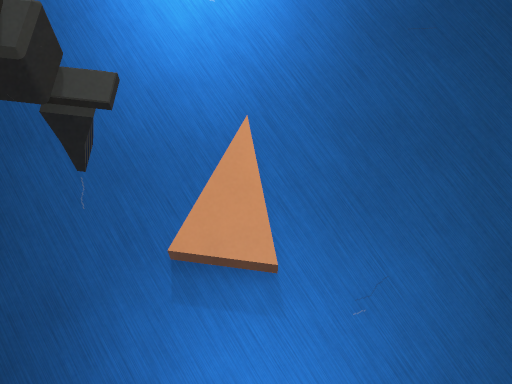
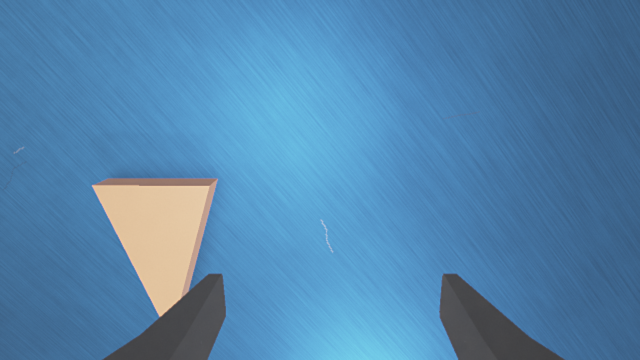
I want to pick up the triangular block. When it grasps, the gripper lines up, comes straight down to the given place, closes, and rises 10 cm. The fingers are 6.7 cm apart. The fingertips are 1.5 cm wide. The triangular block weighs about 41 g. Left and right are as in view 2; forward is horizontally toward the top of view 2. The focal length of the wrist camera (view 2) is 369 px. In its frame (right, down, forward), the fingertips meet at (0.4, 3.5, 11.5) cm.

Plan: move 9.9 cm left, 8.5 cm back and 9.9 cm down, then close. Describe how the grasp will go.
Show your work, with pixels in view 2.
Open fingertips: (121, 321) and (225, 322)
Their height above the table: 0.3 cm
Way in: clear.
The fingers overlap it by 1.2 cm from their tips.
Width at the pads: 0.6 cm
Once gripped, the pads press on it about 20° from head-on.
Weight: about 41 g
Center of mass: (163, 235), 5.9 cm horizontally from the middle of where it's gripped
The pads can hold that.
Answer: It's held firmly, and lifts cleanly.

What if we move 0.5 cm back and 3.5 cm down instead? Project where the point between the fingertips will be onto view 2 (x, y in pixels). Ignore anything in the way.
(331, 256)

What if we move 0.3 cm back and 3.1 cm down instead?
(331, 258)

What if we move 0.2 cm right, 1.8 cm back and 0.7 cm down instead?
(337, 329)

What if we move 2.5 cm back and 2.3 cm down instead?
(330, 318)

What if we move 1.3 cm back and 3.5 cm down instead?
(331, 274)

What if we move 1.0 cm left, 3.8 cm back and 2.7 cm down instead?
(307, 338)

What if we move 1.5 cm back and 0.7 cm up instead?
(331, 349)
